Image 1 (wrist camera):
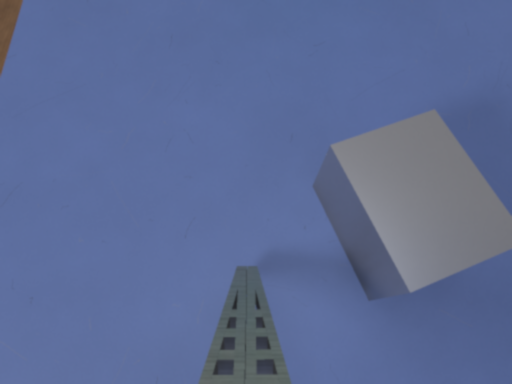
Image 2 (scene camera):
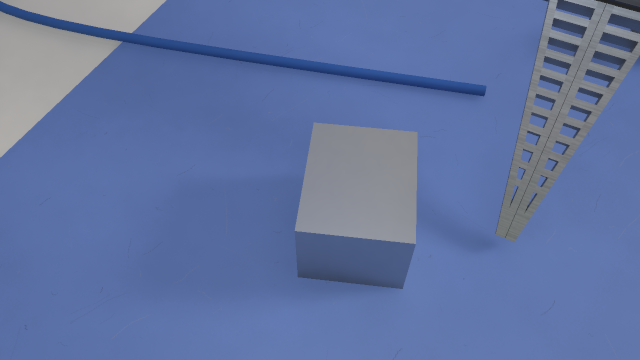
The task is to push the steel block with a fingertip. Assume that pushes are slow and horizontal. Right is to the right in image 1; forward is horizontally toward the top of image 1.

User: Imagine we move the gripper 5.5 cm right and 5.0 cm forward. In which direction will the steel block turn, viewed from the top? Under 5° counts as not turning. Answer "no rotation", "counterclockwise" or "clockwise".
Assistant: clockwise

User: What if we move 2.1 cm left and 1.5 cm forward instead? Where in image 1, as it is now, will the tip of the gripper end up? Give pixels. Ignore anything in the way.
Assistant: (200, 239)

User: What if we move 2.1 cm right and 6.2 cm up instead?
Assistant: (326, 237)

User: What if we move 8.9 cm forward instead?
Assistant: (248, 105)

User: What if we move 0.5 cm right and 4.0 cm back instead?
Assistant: (260, 378)
